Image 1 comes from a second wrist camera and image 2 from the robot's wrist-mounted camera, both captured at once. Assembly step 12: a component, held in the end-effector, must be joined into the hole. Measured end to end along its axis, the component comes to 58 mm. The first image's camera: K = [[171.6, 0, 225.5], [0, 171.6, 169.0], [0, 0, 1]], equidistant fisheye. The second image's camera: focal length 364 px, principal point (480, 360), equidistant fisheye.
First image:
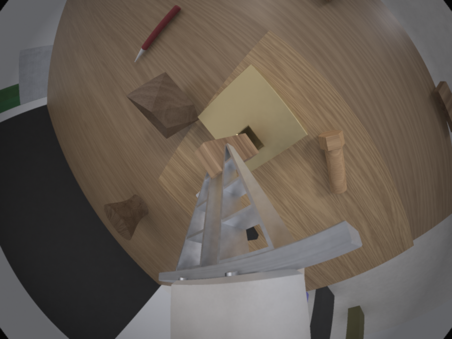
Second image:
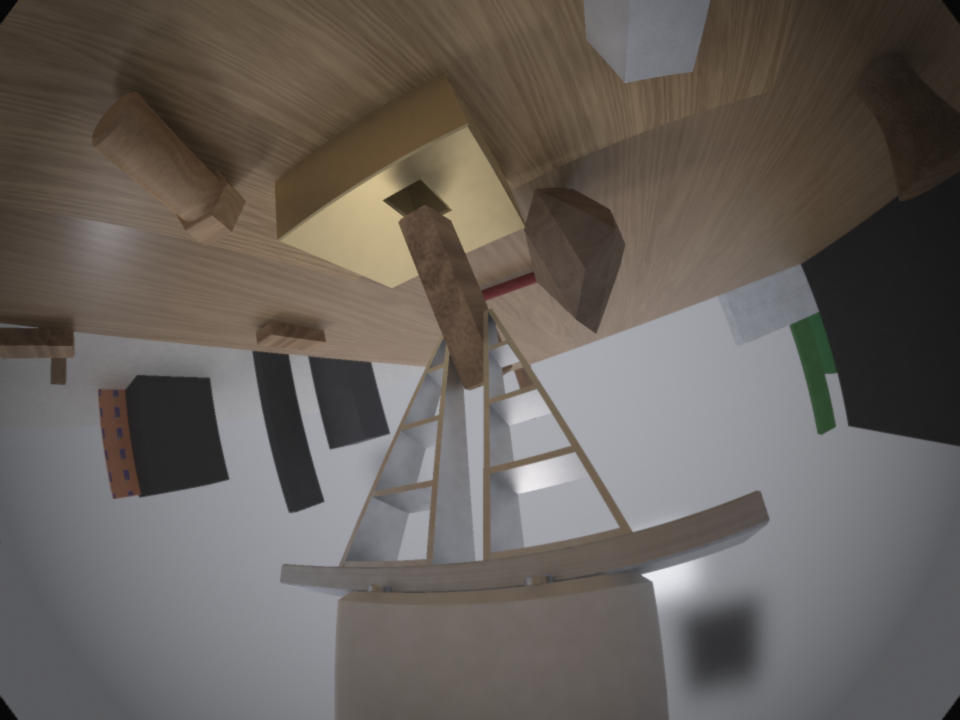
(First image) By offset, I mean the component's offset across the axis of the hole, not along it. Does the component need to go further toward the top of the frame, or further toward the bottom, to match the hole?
Further toward the top

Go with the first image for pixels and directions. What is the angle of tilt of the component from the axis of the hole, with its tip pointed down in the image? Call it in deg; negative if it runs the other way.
6.2

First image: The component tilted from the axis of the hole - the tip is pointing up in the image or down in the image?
down

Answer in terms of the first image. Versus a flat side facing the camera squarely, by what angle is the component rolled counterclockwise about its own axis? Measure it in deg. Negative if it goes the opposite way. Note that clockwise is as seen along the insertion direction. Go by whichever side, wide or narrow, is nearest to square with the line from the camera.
17.1

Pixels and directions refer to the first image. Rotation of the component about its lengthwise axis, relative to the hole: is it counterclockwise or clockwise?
counterclockwise

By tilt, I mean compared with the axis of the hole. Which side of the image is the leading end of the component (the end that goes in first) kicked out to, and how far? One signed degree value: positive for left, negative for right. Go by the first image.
-8.4°

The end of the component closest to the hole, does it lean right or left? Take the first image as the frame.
It leans right.

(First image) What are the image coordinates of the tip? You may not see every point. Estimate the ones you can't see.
(248, 146)

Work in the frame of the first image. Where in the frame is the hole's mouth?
(250, 140)

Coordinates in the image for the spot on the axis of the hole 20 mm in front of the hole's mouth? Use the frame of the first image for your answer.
(243, 146)

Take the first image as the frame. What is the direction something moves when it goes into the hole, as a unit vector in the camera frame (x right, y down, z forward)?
[0.41, -0.40, 0.82]

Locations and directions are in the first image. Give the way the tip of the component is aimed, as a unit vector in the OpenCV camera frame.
[0.53, -0.27, 0.80]

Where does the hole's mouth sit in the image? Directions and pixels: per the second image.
(419, 205)

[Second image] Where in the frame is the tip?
(425, 218)

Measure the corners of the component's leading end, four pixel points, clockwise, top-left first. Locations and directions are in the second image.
(401, 218), (423, 205), (446, 218), (426, 229)

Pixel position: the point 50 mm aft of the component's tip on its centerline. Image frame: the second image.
(481, 356)

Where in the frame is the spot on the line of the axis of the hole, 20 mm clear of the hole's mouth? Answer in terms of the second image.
(433, 252)

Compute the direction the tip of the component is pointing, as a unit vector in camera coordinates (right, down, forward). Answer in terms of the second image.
[-0.38, -0.93, 0.00]

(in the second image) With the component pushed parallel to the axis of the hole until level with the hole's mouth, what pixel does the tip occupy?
(419, 199)

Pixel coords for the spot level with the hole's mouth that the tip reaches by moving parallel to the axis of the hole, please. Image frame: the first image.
(251, 143)
